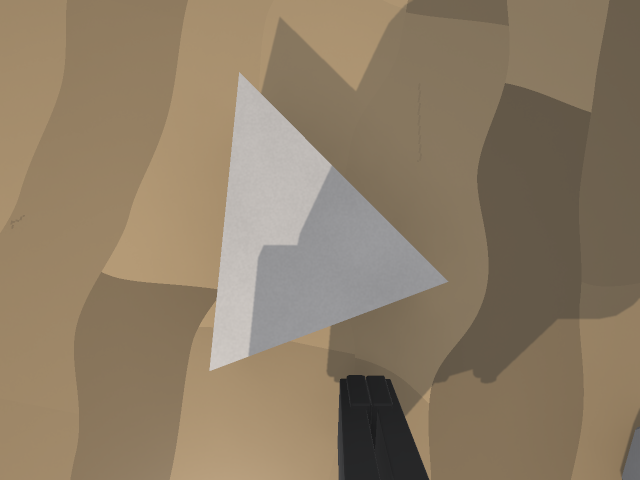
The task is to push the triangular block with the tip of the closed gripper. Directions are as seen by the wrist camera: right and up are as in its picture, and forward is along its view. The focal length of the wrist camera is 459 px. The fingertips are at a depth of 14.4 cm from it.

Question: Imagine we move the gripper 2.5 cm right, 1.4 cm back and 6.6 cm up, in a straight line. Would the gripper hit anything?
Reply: Yes
